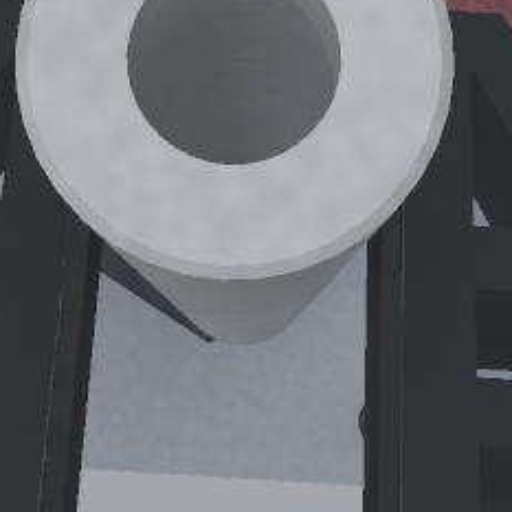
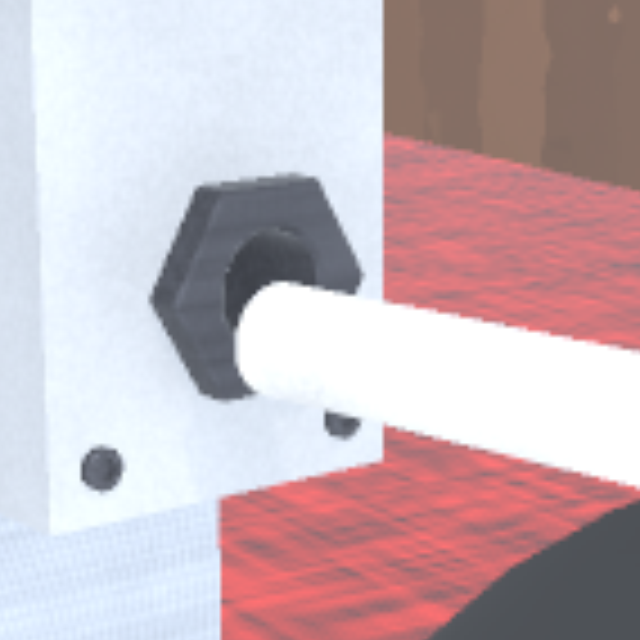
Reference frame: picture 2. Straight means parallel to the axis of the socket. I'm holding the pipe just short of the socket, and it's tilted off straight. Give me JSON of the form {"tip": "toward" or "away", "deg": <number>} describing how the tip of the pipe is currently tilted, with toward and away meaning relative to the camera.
{"tip": "toward", "deg": 6}
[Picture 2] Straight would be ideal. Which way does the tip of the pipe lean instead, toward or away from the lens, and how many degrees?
Toward the lens, 6°
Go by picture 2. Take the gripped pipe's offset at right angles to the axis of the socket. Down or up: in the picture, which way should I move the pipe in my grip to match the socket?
up
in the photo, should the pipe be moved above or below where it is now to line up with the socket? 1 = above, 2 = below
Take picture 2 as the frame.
1
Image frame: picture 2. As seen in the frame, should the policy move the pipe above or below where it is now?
Above
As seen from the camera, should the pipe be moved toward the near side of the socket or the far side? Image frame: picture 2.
far
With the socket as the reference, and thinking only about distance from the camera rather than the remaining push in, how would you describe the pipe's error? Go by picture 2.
Closer to the camera than the target
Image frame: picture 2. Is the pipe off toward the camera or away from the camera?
toward the camera
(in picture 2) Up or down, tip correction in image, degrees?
Up 2°
